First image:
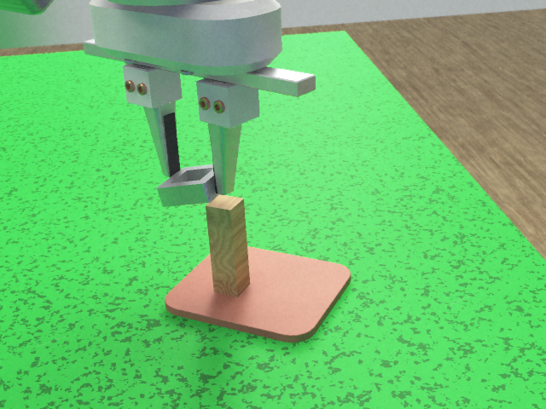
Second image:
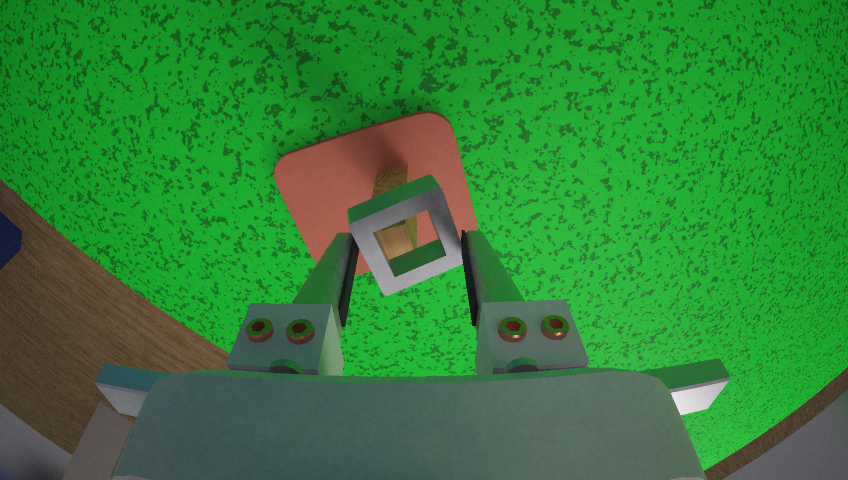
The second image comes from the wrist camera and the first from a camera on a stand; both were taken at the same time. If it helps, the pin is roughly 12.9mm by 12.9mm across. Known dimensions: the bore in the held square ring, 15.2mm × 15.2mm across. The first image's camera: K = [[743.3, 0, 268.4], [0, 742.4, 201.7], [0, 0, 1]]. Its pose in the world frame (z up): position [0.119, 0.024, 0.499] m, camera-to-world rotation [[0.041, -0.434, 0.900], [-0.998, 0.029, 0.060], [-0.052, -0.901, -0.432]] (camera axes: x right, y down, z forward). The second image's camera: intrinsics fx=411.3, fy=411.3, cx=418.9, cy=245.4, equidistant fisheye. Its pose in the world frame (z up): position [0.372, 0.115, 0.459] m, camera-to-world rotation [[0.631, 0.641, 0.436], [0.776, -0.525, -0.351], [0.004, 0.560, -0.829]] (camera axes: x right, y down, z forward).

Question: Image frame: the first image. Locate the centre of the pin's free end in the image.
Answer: [224, 202]
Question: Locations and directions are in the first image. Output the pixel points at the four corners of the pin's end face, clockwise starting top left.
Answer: [205, 205], [219, 194], [243, 198], [230, 210]
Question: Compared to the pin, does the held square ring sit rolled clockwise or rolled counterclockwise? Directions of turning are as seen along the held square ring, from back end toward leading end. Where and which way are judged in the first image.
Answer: Counterclockwise
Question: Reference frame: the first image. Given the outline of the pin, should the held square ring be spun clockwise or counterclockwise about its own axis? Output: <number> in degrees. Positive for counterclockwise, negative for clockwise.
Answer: -3
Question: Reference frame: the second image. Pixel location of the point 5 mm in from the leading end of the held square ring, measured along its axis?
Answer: [408, 237]
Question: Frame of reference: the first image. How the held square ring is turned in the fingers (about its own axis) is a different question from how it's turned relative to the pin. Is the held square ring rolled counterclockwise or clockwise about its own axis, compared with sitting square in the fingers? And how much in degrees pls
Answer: Counterclockwise, 19 degrees
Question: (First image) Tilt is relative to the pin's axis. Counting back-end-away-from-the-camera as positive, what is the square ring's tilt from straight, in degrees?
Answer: 7 degrees
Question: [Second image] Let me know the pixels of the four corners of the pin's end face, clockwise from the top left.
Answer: [363, 234], [404, 224], [416, 258], [377, 267]
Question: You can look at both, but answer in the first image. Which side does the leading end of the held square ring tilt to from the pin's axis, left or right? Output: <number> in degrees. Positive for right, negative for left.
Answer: 11
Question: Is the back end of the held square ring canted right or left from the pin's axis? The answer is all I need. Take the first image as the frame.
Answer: Left
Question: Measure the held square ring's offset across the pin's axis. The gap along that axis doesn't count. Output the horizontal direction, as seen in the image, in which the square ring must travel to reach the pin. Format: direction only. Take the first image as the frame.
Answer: right
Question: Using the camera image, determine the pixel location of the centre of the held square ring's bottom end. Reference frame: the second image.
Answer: [404, 228]
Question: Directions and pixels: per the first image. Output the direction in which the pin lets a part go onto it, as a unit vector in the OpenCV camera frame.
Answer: [0.05, 0.90, 0.43]
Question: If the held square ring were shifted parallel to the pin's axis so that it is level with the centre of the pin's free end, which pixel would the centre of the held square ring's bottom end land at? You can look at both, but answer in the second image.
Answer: [405, 215]
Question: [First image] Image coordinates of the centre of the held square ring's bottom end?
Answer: [198, 194]
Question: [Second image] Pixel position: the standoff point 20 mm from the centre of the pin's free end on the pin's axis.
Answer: [386, 289]
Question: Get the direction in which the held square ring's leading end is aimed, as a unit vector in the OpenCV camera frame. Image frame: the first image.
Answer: [0.24, 0.91, 0.33]
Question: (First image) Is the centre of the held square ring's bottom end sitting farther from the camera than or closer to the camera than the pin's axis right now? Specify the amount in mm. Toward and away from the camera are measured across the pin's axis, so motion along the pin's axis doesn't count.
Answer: Closer, 4 mm
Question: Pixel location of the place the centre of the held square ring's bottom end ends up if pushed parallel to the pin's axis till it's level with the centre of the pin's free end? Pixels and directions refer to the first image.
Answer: [200, 208]
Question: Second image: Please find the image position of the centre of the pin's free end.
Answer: [390, 246]
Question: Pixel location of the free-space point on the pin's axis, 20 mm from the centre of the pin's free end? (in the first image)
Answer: [221, 161]
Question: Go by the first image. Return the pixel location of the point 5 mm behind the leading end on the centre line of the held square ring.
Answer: [195, 183]
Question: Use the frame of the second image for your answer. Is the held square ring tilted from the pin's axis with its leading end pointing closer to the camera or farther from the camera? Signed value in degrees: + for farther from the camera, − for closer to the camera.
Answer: 4
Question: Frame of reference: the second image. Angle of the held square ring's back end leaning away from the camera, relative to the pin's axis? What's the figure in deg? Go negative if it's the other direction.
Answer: -4
